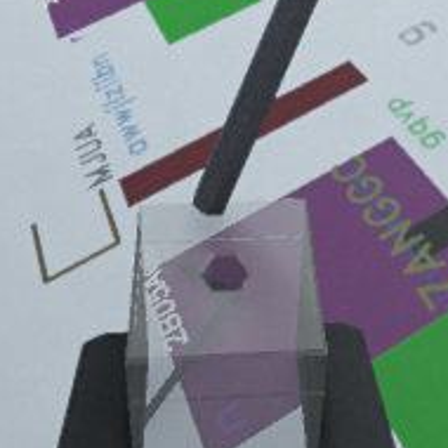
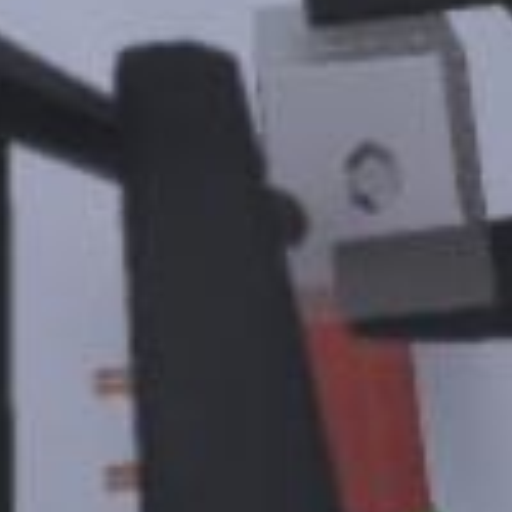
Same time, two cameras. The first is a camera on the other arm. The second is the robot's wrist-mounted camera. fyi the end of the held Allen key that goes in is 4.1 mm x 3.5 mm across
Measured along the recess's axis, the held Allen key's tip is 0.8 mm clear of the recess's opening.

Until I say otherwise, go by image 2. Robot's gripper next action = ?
Tilt the held Allen key's tail end 8° right and 22° to the far side, pivoting on its tip. Turn it 22° clockwise, as seen from its tail end. Shift the held Allen key 0.76 cm right and 0.13 cm to the near side. Then push it straight in.
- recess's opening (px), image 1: (225, 270)
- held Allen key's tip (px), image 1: (207, 205)
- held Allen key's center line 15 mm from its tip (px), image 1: (257, 91)
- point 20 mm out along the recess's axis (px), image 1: (225, 123)
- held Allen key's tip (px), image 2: (287, 223)
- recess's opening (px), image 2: (374, 187)
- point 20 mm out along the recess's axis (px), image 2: (395, 271)
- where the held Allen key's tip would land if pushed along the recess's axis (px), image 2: (286, 220)
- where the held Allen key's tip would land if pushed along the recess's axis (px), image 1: (207, 210)
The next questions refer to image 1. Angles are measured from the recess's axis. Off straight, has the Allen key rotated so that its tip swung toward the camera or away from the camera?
Toward the camera
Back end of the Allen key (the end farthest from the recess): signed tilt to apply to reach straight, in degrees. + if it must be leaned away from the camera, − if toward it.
-11°
